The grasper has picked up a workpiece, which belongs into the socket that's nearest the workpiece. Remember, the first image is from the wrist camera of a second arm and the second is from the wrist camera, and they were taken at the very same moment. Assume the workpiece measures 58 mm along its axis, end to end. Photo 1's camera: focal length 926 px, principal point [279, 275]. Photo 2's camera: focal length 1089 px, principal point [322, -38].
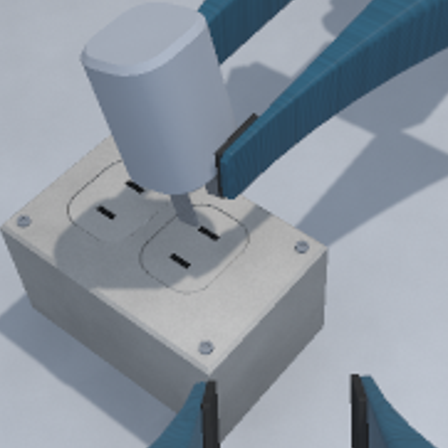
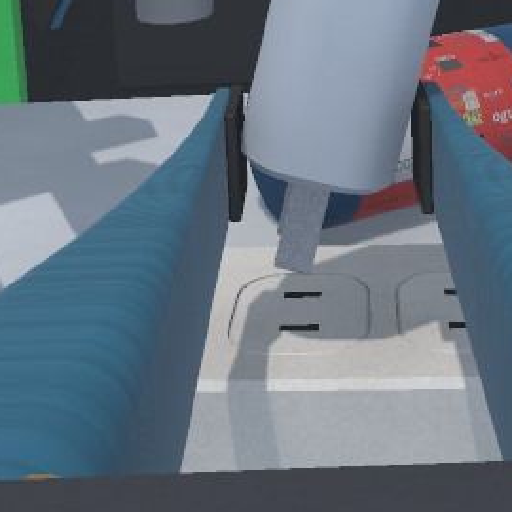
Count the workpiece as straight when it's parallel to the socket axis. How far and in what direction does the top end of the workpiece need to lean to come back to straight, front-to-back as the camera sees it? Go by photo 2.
2° away from the camera
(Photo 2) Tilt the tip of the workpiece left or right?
Right
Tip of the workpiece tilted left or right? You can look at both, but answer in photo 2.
Left
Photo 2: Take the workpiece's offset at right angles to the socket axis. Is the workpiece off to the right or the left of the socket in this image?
The left
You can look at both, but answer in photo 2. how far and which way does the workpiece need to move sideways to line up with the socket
1 mm right
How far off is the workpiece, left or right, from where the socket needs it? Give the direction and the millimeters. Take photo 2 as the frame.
1 mm left
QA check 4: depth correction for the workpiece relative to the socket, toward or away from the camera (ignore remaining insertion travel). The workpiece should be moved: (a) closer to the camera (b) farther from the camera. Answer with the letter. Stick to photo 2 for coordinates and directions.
b
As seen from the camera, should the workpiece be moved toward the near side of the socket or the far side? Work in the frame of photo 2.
far
